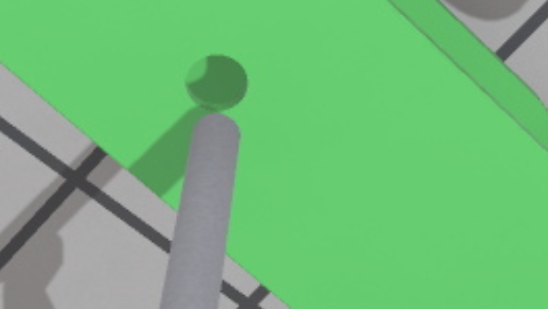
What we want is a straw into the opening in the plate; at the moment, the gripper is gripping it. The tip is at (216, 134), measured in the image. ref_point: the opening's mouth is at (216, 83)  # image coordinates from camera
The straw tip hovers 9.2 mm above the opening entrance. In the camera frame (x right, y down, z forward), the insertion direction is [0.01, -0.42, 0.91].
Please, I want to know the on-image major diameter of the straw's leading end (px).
48 px

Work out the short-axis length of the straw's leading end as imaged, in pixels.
42 px

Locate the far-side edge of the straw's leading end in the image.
(216, 156)

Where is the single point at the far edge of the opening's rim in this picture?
(216, 111)

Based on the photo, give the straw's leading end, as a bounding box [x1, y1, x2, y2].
[192, 113, 240, 155]

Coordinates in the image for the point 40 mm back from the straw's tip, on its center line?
(195, 264)

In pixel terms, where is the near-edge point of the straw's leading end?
(216, 113)

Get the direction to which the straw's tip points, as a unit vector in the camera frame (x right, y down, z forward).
[0.08, -0.42, 0.90]

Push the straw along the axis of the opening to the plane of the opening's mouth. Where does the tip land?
(216, 110)

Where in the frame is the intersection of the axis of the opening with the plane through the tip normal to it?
(216, 107)

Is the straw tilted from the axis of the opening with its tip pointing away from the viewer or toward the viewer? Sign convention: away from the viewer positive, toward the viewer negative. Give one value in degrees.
0

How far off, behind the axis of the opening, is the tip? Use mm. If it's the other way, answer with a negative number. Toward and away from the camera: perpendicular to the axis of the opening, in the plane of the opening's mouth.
4.9

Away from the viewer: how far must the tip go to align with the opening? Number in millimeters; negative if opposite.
-4.9
